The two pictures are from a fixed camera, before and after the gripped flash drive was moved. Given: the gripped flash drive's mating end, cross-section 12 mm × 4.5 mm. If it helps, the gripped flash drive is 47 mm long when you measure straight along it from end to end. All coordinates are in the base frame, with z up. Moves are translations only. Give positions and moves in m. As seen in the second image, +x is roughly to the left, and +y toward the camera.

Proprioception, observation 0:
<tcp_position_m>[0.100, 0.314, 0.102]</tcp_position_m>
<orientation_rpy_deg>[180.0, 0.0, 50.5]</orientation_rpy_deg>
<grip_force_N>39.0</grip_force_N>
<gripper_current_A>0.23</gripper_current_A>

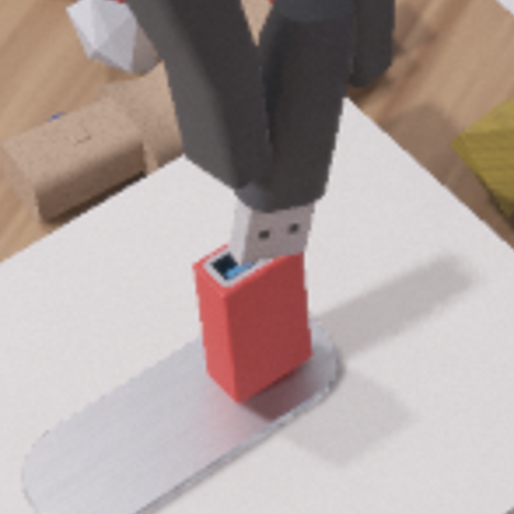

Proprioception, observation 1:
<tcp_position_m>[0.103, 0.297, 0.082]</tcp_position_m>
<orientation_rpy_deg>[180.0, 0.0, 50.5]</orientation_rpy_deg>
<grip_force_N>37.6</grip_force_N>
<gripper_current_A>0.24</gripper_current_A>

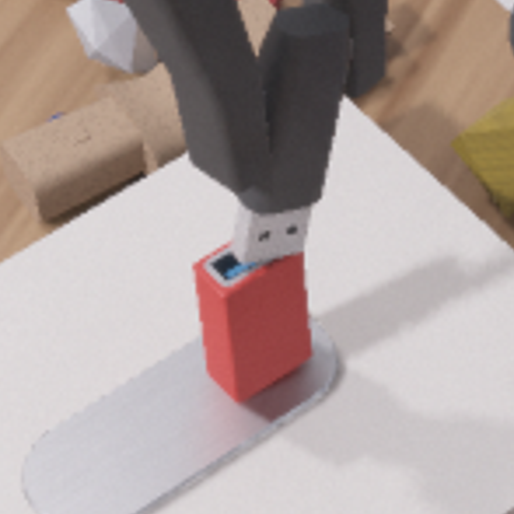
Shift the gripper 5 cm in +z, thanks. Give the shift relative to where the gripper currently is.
[0.000, 0.000, 0.050]
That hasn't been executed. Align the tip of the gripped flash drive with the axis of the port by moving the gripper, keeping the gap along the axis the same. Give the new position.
[0.106, 0.296, 0.082]
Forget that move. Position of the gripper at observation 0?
[0.100, 0.314, 0.102]
